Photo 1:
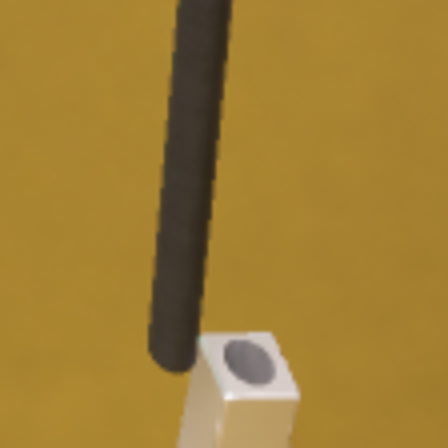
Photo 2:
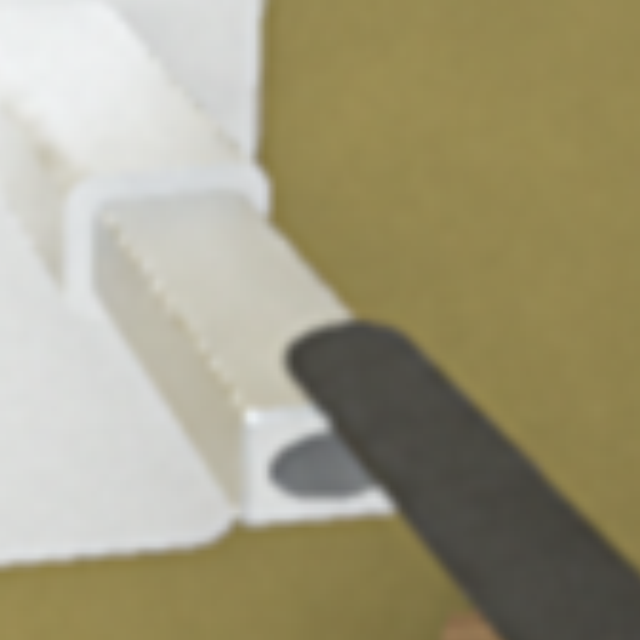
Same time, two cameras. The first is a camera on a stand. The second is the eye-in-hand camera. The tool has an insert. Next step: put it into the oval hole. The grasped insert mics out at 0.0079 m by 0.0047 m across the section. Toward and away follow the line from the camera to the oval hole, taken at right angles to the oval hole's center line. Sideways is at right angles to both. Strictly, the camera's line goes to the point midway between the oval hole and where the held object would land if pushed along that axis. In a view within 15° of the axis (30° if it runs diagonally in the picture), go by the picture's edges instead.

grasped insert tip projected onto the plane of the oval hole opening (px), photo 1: (169, 366)
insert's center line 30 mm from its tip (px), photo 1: (196, 92)
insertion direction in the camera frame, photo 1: [-0.08, 0.74, 0.67]
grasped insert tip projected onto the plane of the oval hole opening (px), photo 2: (337, 342)
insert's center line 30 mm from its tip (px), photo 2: (559, 594)
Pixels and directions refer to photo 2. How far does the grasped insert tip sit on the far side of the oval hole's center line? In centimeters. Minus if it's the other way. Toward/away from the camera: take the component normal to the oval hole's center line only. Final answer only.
-0.7
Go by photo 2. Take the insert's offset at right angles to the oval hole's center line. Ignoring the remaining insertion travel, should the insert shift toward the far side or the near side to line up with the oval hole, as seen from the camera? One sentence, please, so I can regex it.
It should shift toward the far side.
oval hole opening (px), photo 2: (335, 465)
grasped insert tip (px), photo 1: (171, 352)
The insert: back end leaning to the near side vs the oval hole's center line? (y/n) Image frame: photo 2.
yes
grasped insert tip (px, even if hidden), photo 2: (348, 355)
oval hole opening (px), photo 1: (249, 362)
